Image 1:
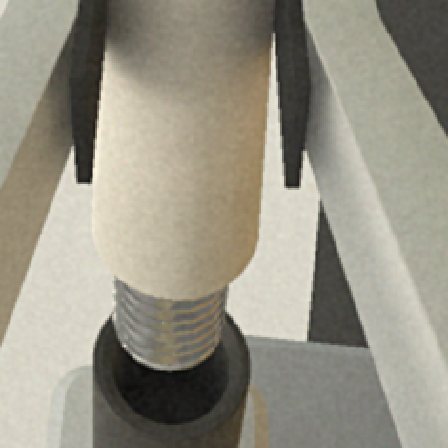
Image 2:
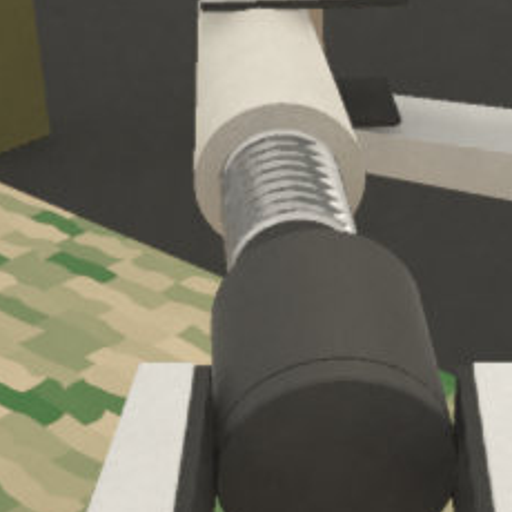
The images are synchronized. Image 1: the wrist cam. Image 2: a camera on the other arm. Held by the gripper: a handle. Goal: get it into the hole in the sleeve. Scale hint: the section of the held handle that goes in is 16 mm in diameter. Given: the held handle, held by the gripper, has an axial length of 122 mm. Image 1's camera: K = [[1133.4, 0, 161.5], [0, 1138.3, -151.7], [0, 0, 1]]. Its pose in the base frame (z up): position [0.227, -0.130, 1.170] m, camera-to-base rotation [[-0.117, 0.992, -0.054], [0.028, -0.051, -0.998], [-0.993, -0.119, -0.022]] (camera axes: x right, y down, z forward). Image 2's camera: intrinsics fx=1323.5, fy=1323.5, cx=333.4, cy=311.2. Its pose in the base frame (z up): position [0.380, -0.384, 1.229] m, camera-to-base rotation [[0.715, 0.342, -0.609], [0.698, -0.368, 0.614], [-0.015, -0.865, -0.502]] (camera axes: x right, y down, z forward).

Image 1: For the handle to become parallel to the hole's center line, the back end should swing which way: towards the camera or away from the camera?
Towards
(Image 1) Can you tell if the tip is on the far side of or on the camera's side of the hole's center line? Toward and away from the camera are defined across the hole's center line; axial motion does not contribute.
Far side
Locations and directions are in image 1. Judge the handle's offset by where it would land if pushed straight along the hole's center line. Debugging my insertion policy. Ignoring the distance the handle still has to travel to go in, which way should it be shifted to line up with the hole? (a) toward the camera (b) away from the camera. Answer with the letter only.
a
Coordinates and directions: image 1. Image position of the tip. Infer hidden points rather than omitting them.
[169, 319]
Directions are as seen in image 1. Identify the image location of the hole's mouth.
[171, 359]
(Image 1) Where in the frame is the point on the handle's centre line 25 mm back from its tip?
[176, 208]
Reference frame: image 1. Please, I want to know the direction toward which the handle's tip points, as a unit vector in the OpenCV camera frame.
[-0.03, 0.81, 0.59]
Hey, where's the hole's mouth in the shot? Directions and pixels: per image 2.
[316, 318]
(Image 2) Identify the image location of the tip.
[296, 274]
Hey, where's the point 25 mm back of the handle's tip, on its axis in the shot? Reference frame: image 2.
[278, 170]
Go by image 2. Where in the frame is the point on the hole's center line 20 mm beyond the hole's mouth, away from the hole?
[303, 225]
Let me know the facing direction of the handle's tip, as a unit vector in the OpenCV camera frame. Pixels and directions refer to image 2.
[0.12, 0.56, -0.82]
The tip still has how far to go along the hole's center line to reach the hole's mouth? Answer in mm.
8 mm
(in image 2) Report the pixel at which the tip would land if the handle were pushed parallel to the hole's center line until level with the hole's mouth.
[301, 313]
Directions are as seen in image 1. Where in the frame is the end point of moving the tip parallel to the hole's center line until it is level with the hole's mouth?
[167, 348]
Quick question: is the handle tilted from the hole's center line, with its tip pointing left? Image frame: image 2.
No
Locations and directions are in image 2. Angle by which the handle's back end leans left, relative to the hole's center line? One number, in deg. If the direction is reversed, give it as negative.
2
